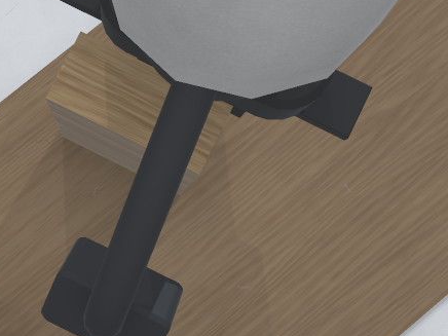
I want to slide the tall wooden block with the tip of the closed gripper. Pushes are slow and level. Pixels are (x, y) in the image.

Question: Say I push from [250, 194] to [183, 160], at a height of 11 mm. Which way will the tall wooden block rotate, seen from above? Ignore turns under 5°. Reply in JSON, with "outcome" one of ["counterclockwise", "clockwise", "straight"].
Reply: {"outcome": "straight"}

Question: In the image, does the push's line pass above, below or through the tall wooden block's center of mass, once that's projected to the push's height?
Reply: Through it

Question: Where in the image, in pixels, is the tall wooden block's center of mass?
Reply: [136, 123]

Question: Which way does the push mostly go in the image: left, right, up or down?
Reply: left
